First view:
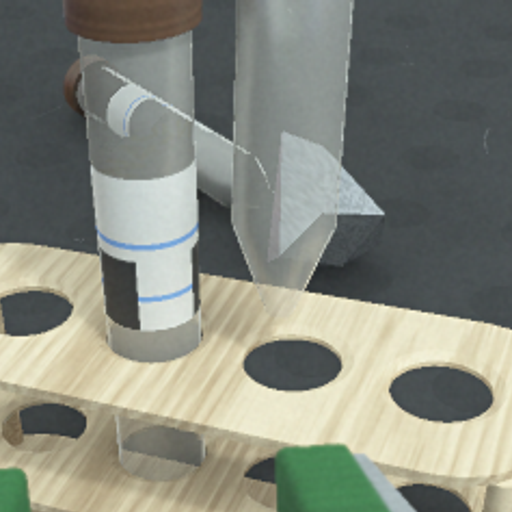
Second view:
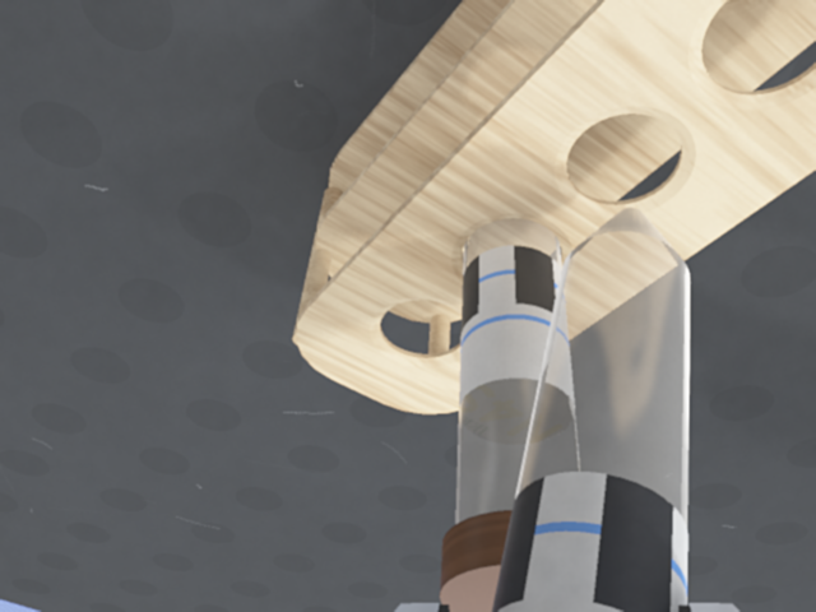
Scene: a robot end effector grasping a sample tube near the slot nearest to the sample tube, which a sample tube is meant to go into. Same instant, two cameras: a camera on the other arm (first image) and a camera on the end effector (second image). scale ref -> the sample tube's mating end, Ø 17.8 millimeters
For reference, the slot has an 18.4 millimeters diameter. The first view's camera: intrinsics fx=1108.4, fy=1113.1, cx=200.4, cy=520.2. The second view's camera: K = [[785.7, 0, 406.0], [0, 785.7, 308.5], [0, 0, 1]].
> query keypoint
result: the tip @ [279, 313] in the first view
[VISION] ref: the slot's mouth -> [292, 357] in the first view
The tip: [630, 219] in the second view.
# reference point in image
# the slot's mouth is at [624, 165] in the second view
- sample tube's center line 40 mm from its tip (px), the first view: [291, 70]
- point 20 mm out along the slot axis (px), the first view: [295, 258]
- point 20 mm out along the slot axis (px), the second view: [640, 249]
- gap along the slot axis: 10.0 mm
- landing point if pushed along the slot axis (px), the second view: [623, 179]
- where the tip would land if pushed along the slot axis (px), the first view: [278, 361]
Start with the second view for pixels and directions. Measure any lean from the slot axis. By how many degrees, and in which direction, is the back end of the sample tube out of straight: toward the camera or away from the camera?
9°, toward the camera
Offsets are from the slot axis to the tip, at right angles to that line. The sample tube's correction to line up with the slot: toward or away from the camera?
Toward
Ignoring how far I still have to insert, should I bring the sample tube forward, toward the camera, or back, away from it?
I should bring it forward.
